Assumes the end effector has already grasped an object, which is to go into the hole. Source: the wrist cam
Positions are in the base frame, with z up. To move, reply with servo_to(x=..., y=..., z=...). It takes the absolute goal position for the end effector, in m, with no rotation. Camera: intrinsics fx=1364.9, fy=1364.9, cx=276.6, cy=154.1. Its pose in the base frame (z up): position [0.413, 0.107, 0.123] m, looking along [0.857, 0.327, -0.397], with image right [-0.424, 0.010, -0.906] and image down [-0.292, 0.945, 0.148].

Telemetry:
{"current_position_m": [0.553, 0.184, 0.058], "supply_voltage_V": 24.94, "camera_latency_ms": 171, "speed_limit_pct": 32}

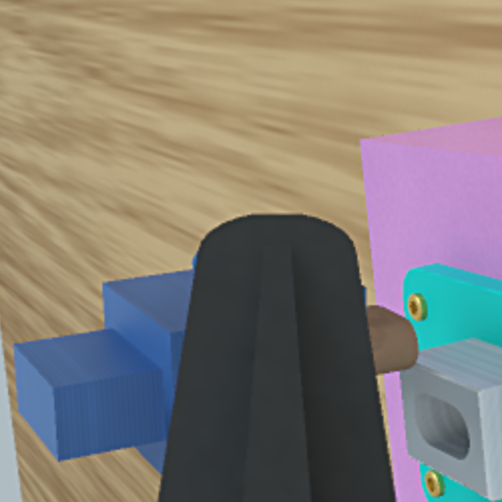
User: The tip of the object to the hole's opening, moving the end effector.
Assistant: servo_to(x=0.545, y=0.193, z=0.056)
